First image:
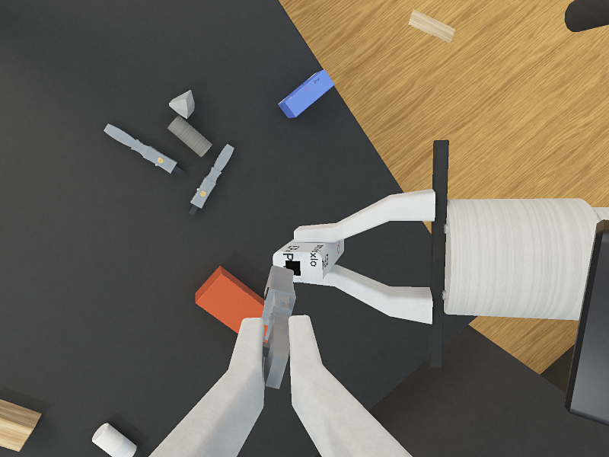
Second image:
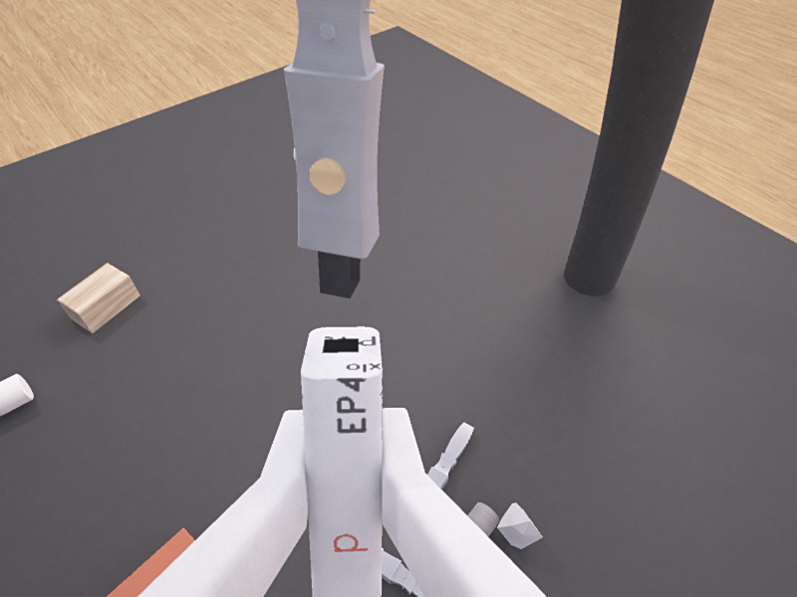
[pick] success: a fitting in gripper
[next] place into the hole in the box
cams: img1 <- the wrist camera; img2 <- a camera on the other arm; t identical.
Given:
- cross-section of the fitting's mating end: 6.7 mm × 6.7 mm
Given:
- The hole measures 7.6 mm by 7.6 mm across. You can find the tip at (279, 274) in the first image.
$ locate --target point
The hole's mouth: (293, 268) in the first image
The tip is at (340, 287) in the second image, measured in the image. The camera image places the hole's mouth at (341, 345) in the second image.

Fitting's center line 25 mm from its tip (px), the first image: (278, 292)
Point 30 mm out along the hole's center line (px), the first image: (272, 287)
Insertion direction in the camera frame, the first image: [0.28, -0.20, 0.94]
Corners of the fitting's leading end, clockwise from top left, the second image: (330, 275), (360, 281), (350, 299), (319, 293)
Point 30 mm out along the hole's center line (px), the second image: (337, 204)
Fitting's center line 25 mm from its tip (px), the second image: (337, 177)
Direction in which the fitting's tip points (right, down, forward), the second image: [-0.05, 0.79, 0.61]
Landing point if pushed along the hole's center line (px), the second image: (341, 339)
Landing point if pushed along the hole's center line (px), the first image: (287, 267)
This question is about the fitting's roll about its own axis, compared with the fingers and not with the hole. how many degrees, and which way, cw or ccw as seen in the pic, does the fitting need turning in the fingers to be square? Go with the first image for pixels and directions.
17° ccw
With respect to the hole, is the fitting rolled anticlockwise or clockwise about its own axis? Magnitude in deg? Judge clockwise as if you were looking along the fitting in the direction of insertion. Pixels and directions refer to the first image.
17° clockwise
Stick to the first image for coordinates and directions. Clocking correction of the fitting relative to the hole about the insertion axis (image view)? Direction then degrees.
CCW 17 deg
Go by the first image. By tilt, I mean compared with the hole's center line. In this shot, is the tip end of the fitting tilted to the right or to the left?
It's tilted to the left.
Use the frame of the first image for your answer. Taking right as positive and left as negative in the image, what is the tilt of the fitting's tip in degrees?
-19°
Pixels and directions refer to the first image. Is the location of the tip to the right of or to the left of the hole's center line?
Left
